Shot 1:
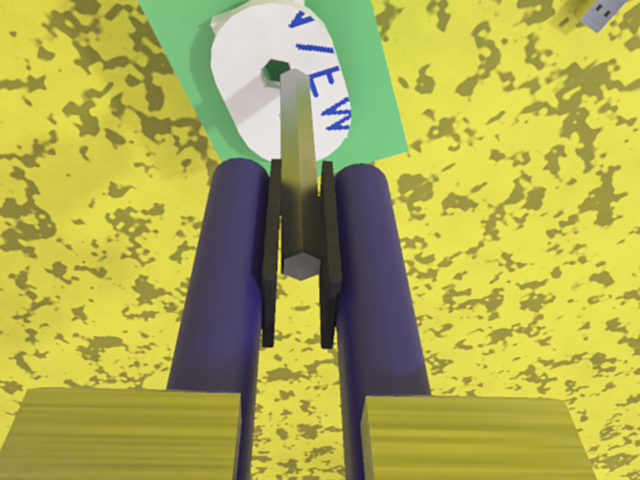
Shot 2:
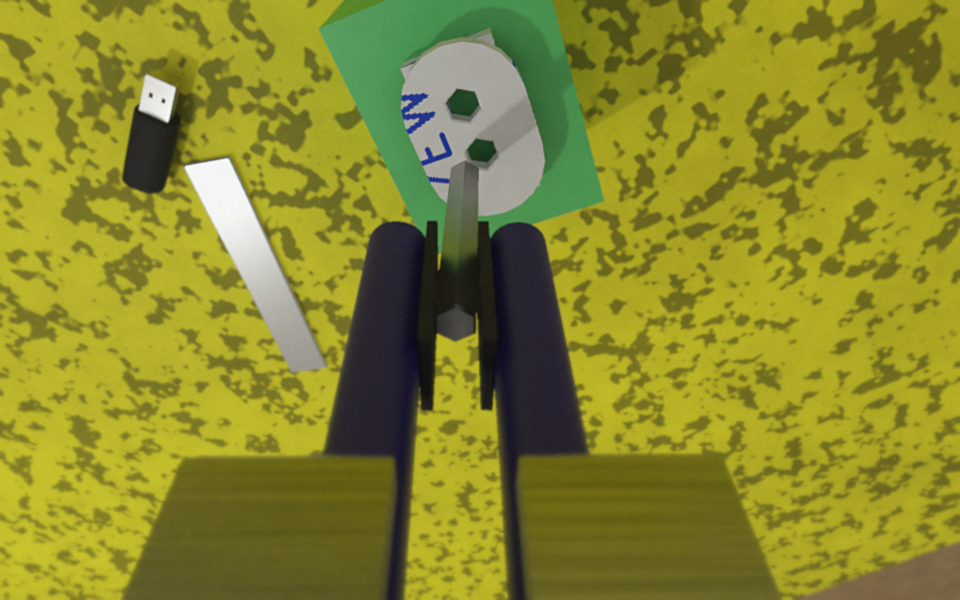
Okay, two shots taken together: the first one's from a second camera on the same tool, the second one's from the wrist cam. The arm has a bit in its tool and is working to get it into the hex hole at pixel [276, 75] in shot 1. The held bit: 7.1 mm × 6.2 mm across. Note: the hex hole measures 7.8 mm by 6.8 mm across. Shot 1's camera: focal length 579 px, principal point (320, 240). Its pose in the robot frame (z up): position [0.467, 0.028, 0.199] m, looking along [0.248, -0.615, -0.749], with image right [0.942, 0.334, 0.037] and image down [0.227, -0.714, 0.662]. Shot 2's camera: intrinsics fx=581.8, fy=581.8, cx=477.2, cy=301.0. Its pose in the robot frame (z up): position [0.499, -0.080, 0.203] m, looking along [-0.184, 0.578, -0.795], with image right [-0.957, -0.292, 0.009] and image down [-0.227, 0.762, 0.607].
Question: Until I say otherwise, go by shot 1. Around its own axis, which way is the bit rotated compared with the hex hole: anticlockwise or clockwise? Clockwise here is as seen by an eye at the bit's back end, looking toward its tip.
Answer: clockwise
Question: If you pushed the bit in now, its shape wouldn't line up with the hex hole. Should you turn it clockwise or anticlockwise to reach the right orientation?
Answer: Turn it anticlockwise.
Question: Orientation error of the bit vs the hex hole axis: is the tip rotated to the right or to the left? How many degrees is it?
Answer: left, 1°
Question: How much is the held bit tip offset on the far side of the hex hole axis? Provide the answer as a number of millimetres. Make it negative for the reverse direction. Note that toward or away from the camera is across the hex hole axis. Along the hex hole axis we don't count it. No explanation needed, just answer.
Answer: -2
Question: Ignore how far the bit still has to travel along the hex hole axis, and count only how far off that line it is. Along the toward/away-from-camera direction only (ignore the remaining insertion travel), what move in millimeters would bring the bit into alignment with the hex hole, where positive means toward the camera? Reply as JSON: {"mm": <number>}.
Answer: {"mm": -2}
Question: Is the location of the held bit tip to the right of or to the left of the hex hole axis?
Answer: right
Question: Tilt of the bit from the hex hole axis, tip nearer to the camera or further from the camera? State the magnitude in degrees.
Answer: nearer, 2°
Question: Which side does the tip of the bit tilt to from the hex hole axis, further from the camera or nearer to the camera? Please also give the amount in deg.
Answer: nearer, 2°
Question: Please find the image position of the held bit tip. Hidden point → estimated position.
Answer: (294, 82)
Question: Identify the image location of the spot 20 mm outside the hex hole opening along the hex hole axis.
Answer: (275, 120)
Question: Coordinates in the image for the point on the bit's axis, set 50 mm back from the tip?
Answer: (300, 243)
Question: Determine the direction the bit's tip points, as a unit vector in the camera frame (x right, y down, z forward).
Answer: [-0.05, -0.69, 0.72]
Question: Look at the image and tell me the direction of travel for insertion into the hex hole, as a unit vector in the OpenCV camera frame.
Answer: [-0.04, -0.66, 0.75]
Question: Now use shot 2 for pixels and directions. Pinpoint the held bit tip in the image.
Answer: (464, 174)
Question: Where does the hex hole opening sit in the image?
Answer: (481, 154)
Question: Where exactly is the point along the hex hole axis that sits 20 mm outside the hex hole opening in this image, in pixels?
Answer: (483, 194)
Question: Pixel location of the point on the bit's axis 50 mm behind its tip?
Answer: (456, 305)
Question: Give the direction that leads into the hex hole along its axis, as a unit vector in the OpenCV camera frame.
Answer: [-0.01, -0.61, 0.79]
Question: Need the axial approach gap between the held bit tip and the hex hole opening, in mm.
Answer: 7 mm
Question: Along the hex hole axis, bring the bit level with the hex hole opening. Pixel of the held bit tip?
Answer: (465, 162)
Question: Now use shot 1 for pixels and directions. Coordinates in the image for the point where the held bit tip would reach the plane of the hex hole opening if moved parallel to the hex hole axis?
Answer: (294, 68)
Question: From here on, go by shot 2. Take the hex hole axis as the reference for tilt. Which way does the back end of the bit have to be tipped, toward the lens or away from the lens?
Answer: Away from the lens
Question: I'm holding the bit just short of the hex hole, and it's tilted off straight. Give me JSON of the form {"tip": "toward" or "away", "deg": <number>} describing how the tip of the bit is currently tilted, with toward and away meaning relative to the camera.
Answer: {"tip": "away", "deg": 2}
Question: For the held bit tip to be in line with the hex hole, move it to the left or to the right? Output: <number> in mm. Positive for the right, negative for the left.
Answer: 4
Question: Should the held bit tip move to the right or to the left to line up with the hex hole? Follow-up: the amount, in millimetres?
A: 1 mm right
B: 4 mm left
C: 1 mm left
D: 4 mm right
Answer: D
